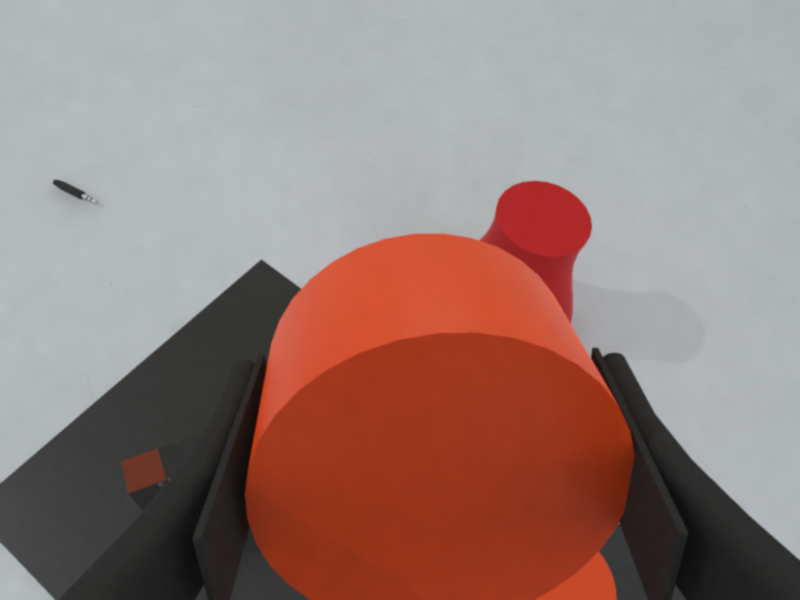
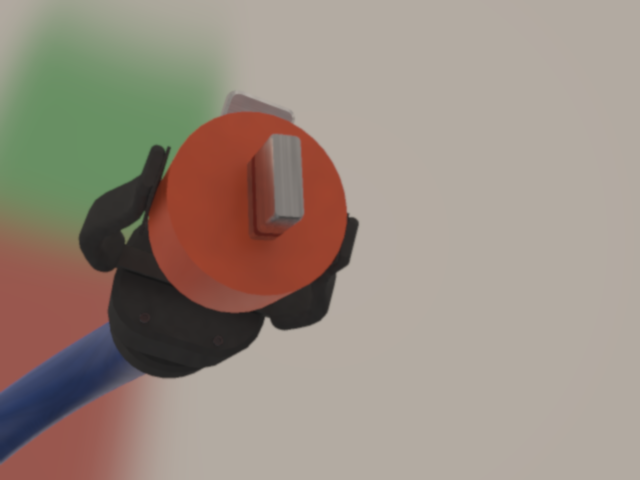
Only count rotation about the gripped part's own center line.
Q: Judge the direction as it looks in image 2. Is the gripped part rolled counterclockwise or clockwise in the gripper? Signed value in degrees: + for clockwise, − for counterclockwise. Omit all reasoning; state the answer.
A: -18.3
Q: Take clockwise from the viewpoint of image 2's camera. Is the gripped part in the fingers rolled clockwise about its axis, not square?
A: no
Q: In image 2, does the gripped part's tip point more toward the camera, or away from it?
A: toward
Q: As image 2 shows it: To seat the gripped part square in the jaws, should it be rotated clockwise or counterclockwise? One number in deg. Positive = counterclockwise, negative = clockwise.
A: -18.3
